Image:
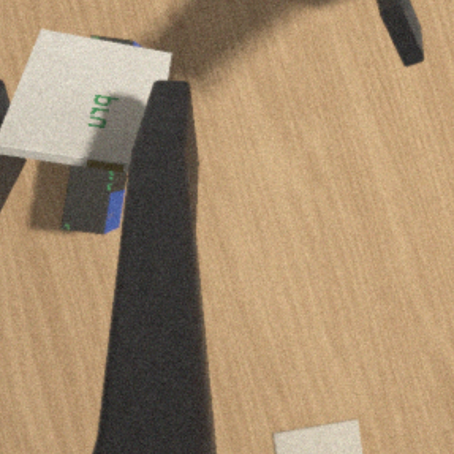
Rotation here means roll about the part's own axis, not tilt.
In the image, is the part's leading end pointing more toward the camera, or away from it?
Away
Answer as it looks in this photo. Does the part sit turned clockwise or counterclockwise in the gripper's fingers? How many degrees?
16° clockwise
